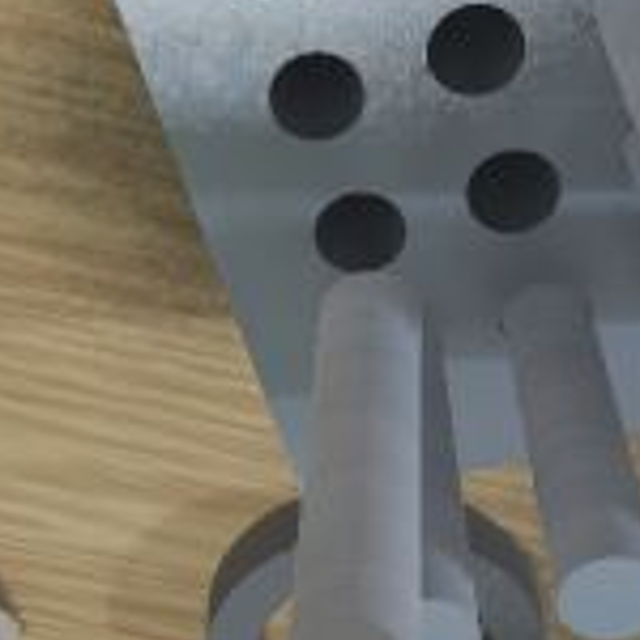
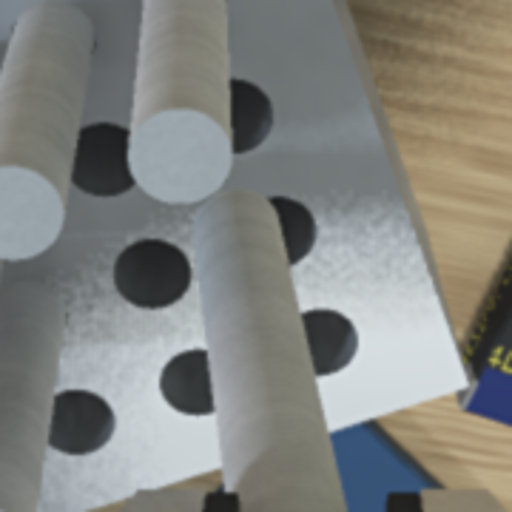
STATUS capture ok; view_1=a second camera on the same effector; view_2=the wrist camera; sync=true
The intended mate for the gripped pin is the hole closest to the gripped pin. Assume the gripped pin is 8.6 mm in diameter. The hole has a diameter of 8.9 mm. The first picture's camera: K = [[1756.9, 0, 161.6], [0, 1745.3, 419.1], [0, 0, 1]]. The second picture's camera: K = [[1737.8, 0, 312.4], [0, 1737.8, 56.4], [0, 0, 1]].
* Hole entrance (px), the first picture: [360, 233]
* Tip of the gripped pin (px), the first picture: [370, 315]
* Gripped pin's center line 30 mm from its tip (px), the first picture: [359, 527]
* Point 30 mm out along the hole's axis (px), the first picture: [371, 404]
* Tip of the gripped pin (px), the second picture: [235, 229]
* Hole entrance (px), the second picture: [232, 116]
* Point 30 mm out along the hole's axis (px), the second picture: [237, 239]
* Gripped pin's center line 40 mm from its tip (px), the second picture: [277, 457]
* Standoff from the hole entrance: 21.0 mm
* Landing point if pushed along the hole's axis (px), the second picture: [232, 144]
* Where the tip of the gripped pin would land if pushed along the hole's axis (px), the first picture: [362, 203]
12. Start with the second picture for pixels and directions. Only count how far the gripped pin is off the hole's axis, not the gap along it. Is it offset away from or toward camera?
Away
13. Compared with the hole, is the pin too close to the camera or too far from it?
Too far
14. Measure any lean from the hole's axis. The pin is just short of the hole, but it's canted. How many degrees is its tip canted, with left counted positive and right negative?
+4°
